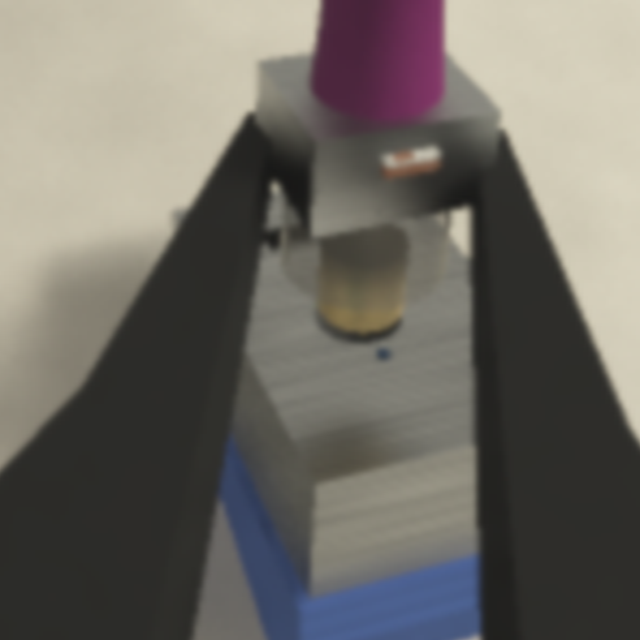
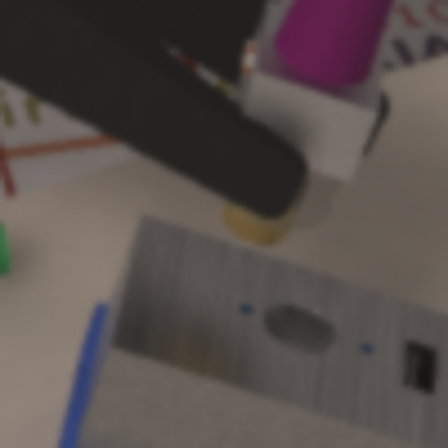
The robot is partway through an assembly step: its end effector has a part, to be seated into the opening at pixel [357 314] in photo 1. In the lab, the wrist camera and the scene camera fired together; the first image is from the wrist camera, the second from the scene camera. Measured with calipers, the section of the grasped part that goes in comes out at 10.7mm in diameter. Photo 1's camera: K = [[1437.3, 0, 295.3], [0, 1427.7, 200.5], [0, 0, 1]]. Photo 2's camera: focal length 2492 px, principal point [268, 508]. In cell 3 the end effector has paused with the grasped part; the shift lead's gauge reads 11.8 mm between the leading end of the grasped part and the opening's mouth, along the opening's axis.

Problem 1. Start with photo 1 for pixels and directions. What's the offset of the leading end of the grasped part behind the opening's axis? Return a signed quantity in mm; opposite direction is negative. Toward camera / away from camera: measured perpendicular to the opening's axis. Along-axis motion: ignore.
-13
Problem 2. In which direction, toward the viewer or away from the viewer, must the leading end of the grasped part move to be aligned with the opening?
away
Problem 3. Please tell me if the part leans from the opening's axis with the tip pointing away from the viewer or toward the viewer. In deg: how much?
0°
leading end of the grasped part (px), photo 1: [360, 305]
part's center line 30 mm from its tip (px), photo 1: [375, 95]
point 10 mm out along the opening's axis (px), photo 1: [361, 255]
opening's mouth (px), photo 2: [300, 328]
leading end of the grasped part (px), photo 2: [254, 225]
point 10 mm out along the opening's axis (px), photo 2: [321, 278]
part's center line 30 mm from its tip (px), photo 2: [319, 63]
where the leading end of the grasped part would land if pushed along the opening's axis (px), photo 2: [230, 285]
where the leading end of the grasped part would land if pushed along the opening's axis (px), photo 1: [354, 378]
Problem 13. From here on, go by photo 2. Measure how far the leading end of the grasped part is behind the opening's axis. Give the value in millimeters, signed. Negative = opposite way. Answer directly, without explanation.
4
